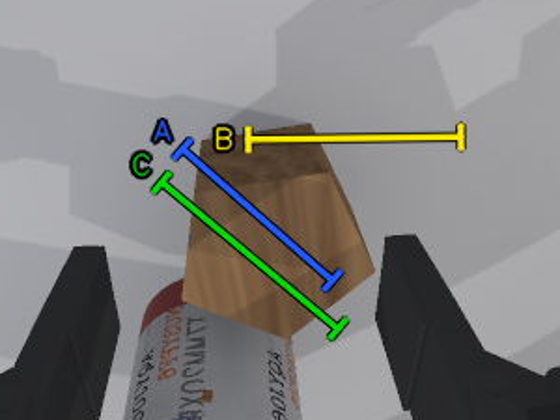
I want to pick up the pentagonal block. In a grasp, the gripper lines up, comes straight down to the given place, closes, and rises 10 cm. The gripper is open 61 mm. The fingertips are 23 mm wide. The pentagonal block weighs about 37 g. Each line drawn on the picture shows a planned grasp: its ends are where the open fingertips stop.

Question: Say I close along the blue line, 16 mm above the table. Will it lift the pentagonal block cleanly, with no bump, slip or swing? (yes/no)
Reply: yes
